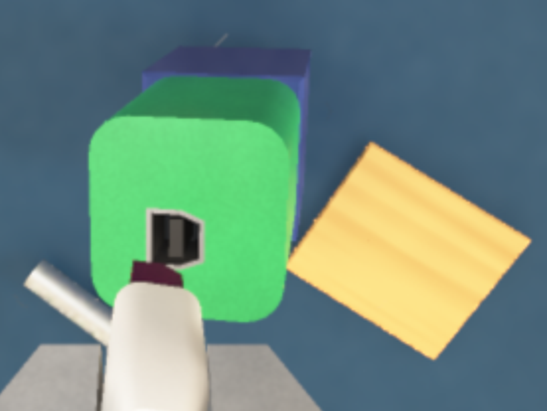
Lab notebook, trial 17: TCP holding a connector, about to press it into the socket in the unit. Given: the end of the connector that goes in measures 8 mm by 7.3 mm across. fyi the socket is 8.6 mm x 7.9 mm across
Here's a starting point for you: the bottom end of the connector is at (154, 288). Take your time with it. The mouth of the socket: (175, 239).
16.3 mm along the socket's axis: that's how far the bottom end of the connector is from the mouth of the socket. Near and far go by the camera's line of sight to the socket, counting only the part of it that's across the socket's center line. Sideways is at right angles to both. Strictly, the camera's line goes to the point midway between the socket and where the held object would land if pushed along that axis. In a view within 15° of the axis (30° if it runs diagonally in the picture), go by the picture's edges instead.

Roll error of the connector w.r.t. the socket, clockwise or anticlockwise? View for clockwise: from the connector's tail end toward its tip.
clockwise
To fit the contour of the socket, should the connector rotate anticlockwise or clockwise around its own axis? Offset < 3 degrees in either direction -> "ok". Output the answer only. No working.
anticlockwise
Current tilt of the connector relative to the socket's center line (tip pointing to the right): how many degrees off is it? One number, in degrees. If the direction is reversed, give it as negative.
-11
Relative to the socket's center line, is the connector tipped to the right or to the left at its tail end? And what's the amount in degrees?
right, 11 degrees
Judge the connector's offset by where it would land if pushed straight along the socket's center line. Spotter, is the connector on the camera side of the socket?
No
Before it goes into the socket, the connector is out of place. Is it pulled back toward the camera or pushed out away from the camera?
Pushed out
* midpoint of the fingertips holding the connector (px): (154, 365)
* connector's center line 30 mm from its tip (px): (154, 398)
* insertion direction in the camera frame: [0.20, -0.27, 0.94]
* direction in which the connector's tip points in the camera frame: [0.00, -0.28, 0.96]
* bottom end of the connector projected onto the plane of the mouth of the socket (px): (174, 249)
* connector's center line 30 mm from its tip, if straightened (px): (99, 394)
